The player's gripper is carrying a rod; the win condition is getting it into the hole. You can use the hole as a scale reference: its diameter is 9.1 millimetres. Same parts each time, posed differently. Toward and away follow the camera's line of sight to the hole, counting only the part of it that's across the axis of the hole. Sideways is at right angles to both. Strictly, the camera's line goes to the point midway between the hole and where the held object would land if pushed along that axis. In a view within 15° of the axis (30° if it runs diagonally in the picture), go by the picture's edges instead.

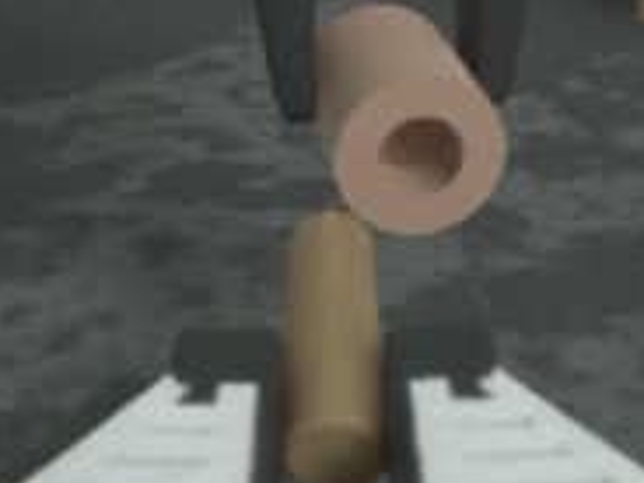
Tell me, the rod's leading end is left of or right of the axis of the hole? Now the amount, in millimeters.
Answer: left, 11.7 mm
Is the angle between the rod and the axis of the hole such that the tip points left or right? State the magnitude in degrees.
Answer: right, 8°
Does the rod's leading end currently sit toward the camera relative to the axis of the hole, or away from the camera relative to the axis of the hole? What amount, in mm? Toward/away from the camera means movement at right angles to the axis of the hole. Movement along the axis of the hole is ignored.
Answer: away, 1.7 mm
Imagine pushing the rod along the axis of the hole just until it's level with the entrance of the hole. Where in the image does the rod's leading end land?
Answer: x=321, y=214

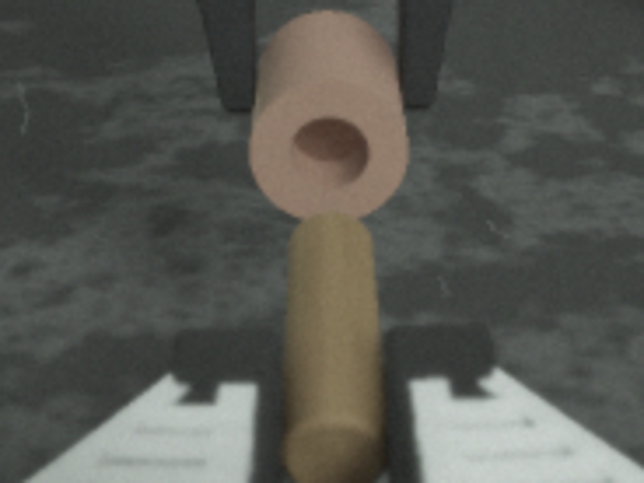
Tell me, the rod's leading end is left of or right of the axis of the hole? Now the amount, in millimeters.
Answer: 0.0 mm
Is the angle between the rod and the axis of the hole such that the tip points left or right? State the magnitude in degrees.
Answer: 0°
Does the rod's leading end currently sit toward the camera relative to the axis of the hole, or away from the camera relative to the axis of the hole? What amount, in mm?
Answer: 0.0 mm
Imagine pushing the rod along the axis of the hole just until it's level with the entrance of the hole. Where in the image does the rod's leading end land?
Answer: x=329, y=153

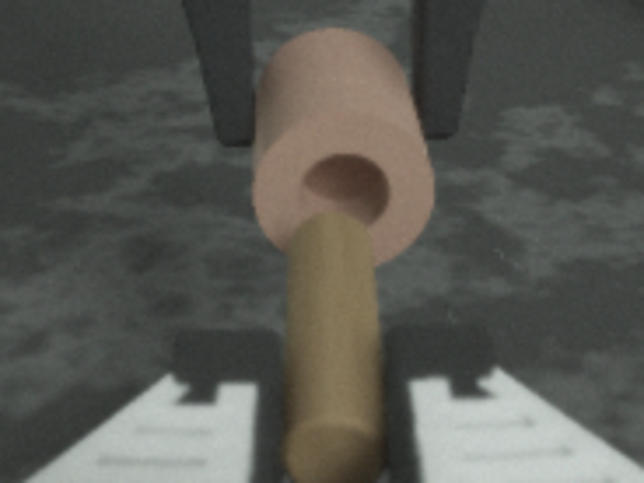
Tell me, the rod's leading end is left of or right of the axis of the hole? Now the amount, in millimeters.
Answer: left, 1.9 mm
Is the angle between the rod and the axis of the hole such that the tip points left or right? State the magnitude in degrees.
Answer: right, 2°
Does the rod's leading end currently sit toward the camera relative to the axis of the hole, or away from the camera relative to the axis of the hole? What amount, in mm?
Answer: away, 3.7 mm
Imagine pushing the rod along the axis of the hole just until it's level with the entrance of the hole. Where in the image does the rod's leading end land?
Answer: x=329, y=228

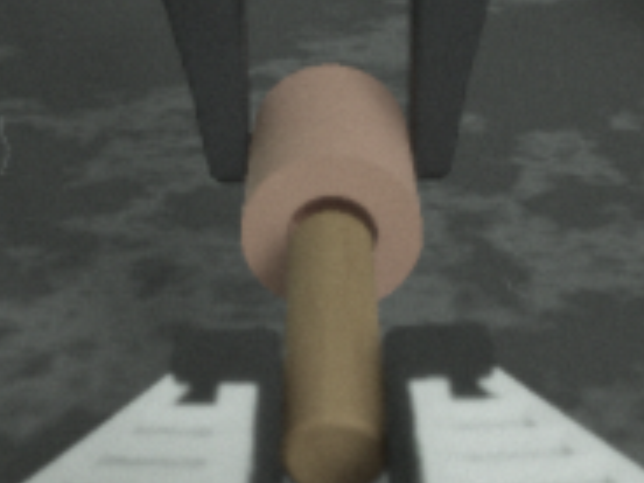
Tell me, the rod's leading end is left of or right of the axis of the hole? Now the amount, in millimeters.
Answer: left, 0.1 mm
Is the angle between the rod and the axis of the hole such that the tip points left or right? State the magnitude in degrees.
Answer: 0°
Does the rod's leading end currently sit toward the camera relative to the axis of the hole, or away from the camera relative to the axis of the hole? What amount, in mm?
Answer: toward, 0.1 mm
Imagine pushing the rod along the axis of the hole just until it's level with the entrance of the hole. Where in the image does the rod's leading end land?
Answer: x=330, y=235

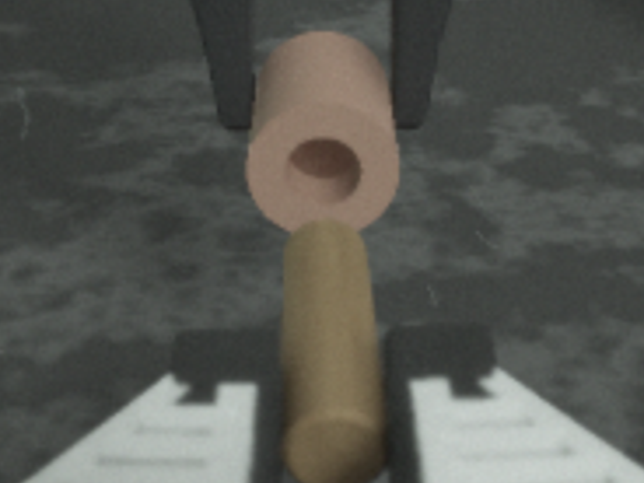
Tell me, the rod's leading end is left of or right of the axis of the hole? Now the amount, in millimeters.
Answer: right, 0.1 mm
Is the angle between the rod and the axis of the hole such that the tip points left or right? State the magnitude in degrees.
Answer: left, 1°
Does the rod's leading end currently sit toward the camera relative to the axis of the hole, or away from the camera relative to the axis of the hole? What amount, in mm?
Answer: toward, 3.7 mm
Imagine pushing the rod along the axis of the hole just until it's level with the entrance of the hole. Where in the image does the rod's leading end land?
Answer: x=323, y=144

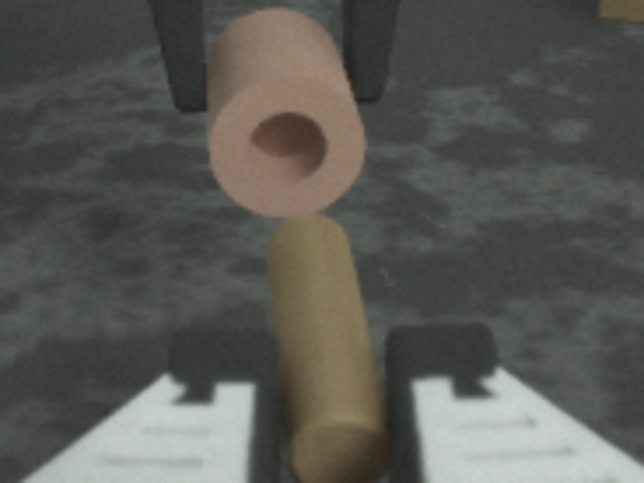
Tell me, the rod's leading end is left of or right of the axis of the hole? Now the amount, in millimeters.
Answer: right, 0.1 mm
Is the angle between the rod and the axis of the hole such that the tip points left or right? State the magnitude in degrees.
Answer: right, 1°
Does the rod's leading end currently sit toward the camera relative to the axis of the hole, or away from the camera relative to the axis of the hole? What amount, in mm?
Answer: 0.0 mm
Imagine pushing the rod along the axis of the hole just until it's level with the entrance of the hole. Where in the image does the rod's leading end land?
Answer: x=288, y=148

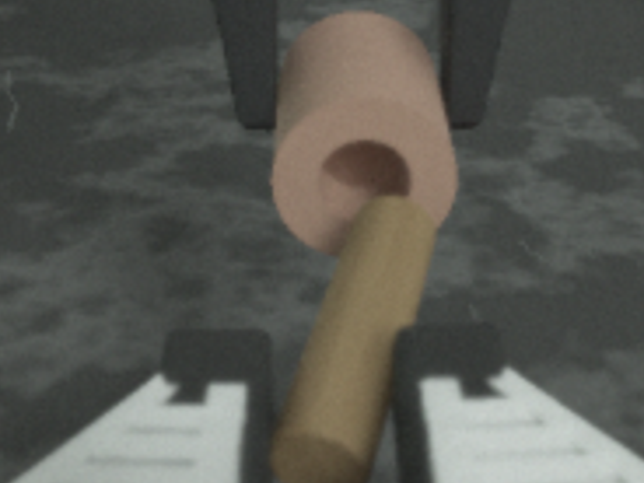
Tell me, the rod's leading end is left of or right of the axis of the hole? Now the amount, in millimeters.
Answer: right, 2.5 mm
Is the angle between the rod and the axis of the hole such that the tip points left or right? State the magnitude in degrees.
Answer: right, 14°
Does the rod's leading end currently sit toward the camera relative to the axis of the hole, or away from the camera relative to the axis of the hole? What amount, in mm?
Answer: away, 4.2 mm
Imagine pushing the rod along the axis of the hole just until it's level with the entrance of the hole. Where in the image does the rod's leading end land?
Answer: x=394, y=216

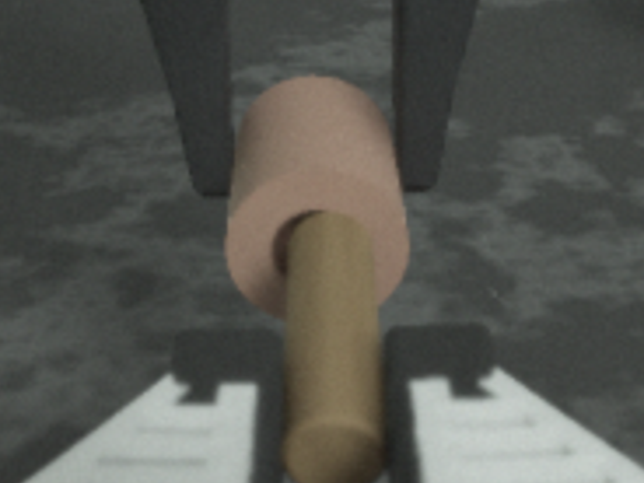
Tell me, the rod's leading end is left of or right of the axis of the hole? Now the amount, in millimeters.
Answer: right, 1.3 mm
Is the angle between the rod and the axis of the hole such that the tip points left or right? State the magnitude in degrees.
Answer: right, 1°
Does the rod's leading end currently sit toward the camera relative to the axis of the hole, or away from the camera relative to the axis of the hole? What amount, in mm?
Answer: toward, 0.6 mm
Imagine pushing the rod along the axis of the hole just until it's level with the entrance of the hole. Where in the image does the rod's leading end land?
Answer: x=330, y=244
